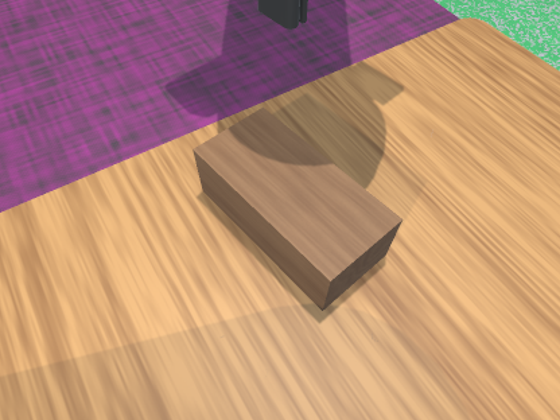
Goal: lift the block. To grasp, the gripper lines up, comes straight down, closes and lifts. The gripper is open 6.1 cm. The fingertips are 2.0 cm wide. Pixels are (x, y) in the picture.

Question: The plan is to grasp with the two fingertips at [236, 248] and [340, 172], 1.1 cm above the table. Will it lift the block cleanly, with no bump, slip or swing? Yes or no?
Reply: Yes
